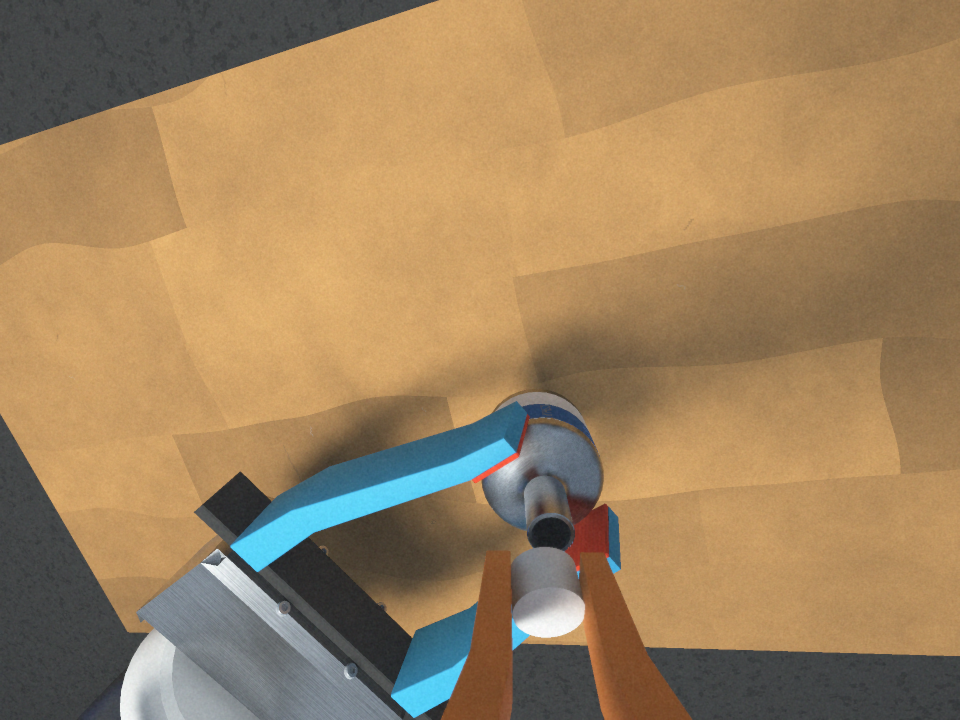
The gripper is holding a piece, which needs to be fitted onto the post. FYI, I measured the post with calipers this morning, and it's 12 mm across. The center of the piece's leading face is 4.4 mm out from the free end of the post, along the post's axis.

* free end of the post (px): (551, 534)
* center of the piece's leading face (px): (542, 570)
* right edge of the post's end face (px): (575, 532)
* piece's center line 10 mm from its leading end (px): (548, 607)
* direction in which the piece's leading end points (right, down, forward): [-0.01, -0.42, 0.91]
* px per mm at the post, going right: 4.0
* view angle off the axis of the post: 35 degrees
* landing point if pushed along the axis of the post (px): (540, 559)
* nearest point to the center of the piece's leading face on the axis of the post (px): (552, 545)
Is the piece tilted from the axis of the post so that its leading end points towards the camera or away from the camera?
towards
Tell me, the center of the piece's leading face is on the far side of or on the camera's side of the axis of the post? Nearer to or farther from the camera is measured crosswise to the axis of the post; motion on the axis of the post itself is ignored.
far side
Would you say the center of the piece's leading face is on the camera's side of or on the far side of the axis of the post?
far side
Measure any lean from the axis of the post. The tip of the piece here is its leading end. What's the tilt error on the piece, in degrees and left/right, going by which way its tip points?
2° left
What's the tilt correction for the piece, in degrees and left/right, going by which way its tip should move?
2° right
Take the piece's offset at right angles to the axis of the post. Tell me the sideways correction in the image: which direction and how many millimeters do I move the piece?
Right, 3.3 mm
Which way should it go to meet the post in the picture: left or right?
Right
